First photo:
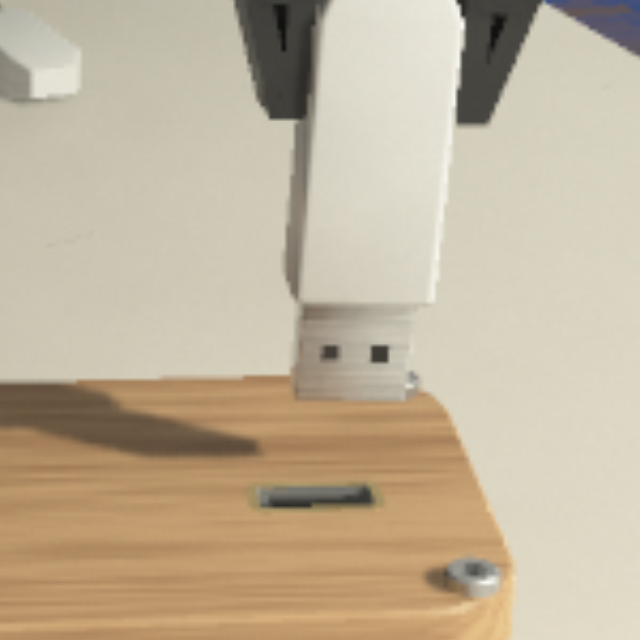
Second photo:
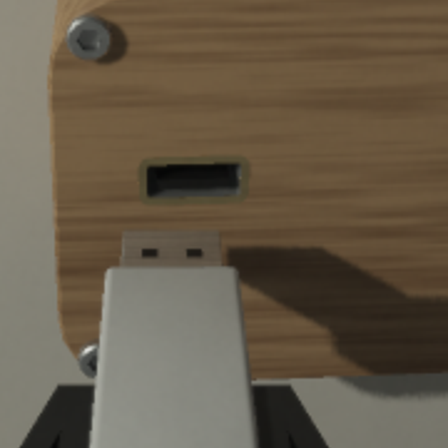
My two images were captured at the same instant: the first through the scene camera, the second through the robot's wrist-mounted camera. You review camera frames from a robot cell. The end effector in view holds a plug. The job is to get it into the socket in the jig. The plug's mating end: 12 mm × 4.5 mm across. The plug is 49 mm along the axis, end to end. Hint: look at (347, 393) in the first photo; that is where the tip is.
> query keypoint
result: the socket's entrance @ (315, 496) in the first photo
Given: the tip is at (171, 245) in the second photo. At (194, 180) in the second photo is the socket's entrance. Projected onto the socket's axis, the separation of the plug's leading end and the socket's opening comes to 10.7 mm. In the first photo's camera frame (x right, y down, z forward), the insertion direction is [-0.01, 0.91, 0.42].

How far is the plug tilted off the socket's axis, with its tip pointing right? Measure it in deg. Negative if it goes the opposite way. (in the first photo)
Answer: -3
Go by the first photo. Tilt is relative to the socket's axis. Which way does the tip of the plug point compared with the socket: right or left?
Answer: Left
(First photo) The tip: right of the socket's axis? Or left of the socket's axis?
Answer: right
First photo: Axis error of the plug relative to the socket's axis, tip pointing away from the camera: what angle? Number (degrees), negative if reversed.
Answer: 0
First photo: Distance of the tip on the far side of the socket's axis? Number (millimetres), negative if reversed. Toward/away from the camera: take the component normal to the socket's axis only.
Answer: 3.8
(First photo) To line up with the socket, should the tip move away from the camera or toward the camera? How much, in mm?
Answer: toward, 3.8 mm
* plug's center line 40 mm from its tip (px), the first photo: (382, 35)
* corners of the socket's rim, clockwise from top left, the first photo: (255, 488), (368, 485), (375, 505), (260, 508)
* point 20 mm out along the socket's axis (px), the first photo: (321, 325)
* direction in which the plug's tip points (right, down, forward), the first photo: [-0.06, 0.90, 0.42]
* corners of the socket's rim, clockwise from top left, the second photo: (147, 165), (241, 162), (240, 195), (147, 198)
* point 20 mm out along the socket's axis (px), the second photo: (206, 262)
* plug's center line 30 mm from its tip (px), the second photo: (173, 400)
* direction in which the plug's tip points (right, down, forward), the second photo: [-0.01, -0.35, 0.94]
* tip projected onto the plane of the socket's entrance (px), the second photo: (167, 203)
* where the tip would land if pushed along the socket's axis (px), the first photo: (343, 482)
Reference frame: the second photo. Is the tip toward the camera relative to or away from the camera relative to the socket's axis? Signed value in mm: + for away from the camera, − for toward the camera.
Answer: 2.9
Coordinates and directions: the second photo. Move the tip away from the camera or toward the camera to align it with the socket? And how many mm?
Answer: toward, 2.9 mm
